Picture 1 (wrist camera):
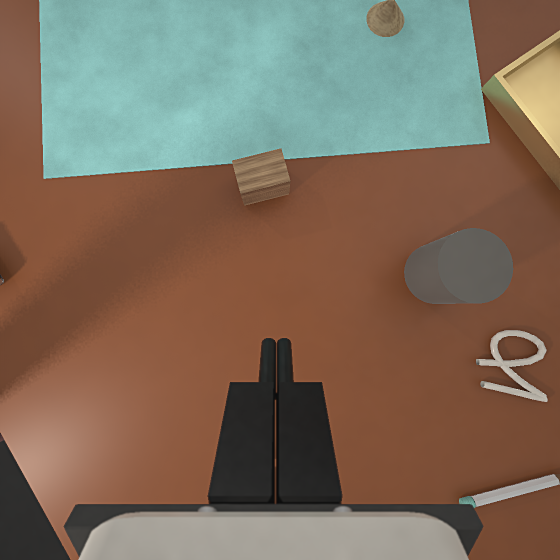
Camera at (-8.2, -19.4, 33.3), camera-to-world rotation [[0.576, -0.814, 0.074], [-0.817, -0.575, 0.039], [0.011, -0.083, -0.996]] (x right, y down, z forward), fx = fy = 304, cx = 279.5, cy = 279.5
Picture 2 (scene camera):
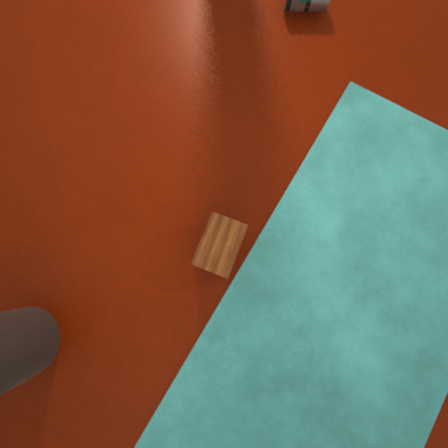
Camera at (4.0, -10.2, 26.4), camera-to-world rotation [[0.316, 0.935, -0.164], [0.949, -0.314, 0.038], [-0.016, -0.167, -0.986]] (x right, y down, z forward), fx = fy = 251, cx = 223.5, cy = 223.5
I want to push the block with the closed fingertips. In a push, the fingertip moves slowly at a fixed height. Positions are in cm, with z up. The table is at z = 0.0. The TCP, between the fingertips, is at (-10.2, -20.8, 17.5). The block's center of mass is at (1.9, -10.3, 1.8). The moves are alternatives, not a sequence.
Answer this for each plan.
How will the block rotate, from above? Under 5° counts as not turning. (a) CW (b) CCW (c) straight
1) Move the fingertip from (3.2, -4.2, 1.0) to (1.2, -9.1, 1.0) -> b
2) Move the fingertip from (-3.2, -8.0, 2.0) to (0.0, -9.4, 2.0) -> c
